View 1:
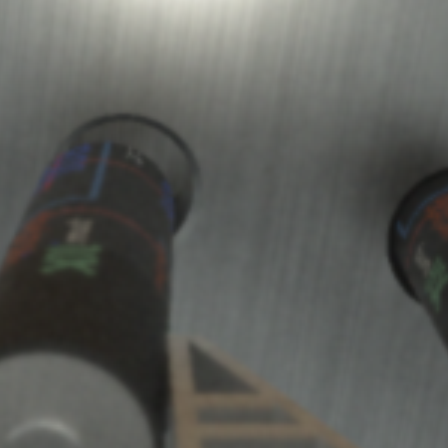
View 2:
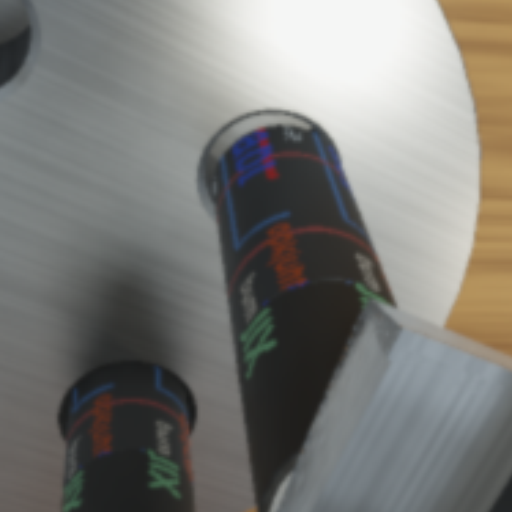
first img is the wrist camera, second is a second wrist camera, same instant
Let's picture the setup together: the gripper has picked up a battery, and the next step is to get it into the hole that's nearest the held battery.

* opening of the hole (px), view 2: (270, 177)
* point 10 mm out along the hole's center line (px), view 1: (119, 212)
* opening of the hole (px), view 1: (123, 191)
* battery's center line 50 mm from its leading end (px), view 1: (65, 372)
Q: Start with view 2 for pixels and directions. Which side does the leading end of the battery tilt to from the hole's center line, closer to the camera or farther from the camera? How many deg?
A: farther, 0.3°
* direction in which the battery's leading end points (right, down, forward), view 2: [-0.21, -0.46, 0.86]
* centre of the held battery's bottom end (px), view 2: (278, 184)
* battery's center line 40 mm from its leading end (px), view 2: (321, 348)
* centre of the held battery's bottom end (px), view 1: (103, 209)
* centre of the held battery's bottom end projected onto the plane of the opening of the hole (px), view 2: (272, 163)
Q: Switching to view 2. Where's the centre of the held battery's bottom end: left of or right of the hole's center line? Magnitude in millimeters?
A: right, 1 mm
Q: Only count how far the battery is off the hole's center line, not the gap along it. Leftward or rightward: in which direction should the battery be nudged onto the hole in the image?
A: Leftward
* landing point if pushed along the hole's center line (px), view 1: (107, 195)
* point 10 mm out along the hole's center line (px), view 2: (279, 209)
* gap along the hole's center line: 7 mm
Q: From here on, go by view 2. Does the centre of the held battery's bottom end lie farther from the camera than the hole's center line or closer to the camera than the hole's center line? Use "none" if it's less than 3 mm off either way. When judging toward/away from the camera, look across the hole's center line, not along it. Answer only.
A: none
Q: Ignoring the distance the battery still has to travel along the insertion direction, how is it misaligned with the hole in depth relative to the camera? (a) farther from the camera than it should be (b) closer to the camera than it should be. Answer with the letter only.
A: b
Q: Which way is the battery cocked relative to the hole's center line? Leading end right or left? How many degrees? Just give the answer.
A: right, 0.5°
